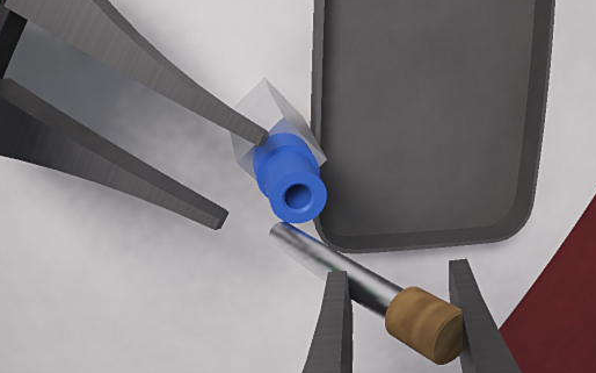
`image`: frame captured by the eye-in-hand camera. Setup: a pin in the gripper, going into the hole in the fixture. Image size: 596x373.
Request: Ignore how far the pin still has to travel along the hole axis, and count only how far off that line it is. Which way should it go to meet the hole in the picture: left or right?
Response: Right

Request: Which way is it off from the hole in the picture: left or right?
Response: Left

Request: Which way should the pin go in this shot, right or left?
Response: It should go right.

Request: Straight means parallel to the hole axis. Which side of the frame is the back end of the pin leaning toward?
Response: Right

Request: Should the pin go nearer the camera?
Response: Yes

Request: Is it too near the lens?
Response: No

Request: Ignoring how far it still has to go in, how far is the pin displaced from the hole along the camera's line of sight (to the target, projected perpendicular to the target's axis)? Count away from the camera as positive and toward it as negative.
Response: +2.8 mm
